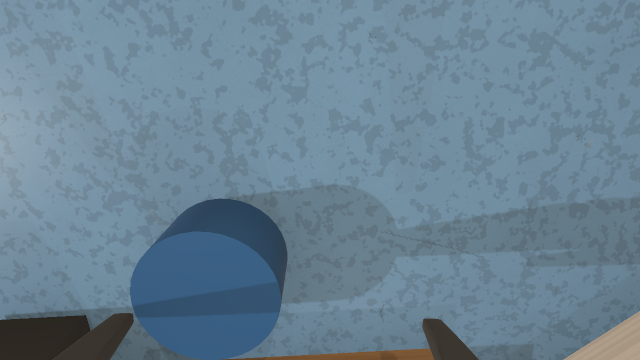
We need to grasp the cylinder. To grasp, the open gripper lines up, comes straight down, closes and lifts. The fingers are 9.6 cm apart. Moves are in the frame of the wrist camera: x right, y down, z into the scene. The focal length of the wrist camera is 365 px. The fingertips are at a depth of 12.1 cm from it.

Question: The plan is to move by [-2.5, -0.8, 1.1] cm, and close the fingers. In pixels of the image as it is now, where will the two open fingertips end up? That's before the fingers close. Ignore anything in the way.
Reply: [79, 284] and [344, 289]

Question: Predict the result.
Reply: It's held firmly, and lifts cleanly.

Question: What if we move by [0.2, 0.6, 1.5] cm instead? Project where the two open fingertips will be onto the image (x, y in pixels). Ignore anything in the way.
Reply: [158, 318] and [415, 322]

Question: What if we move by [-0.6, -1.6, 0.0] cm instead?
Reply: [116, 268] and [406, 273]
